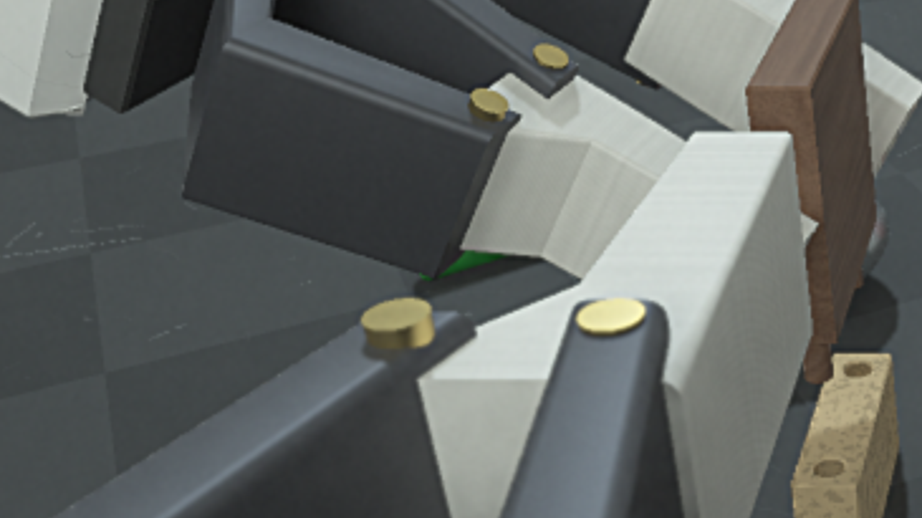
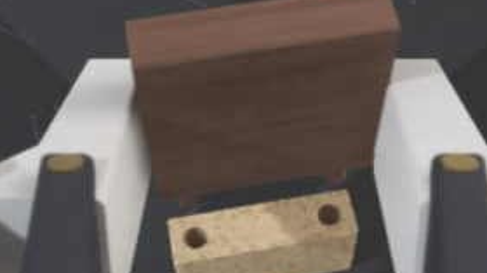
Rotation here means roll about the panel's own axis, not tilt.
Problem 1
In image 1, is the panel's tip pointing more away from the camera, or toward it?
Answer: away
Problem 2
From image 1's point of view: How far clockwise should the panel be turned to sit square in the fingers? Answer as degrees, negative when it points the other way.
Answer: +11
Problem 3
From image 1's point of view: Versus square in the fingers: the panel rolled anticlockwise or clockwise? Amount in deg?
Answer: 11° anticlockwise
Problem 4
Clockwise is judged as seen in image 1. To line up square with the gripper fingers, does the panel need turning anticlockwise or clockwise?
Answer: clockwise
